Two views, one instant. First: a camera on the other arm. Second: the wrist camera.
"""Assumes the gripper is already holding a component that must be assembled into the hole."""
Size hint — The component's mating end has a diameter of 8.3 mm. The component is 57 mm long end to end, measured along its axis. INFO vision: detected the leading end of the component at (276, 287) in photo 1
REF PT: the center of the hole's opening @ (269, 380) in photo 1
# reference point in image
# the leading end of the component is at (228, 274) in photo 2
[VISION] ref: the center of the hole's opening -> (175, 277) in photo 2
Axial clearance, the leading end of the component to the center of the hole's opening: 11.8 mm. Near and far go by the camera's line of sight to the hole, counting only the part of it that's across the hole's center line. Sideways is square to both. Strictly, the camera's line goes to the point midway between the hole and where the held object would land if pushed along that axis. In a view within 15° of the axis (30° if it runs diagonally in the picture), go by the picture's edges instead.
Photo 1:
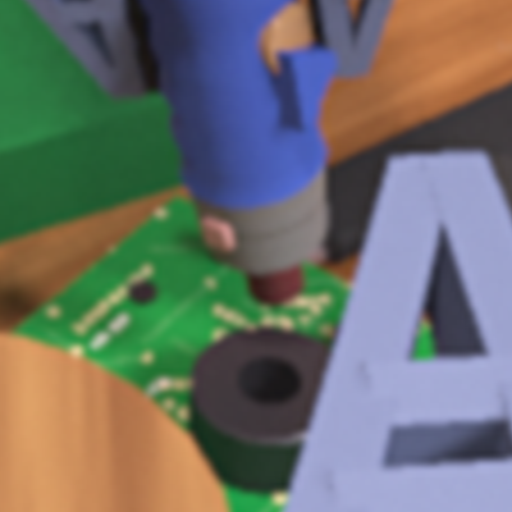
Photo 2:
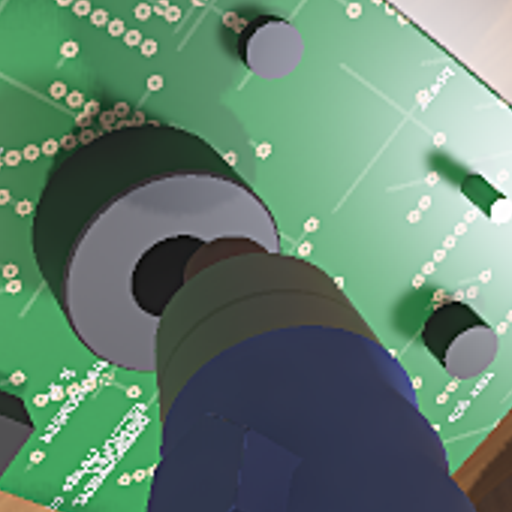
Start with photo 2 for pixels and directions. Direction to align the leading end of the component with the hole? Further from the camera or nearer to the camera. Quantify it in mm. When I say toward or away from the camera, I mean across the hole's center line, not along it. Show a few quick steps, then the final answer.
Photo 2: leading end at (228, 274), hole at (175, 277)
Photo 1: leading end at (276, 287), hole at (269, 380)
Let g be the gap along the axis, d the offset away from photo 2's camera, and s the offset to the right in photo 2
s ≈ 4.1 mm
In photo 2 it looks 2.5 mm out along the axis: 0.59 g + 0.8 d - 0.02 s = 2.5
In photo 1 it looks 13.1 mm out along the axis: 0.68 g - 0.58 d + 0.44 s = 13.1
Solving: g = 11.9 mm, d = -5.5 mm
Answer: Further, 5.5 mm
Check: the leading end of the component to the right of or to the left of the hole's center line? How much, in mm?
Right, 4.1 mm
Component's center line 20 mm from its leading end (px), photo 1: (256, 180)
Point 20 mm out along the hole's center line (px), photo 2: (254, 390)
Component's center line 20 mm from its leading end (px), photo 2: (280, 407)
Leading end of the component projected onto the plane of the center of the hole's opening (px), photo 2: (181, 215)
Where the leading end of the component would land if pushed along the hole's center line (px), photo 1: (272, 346)
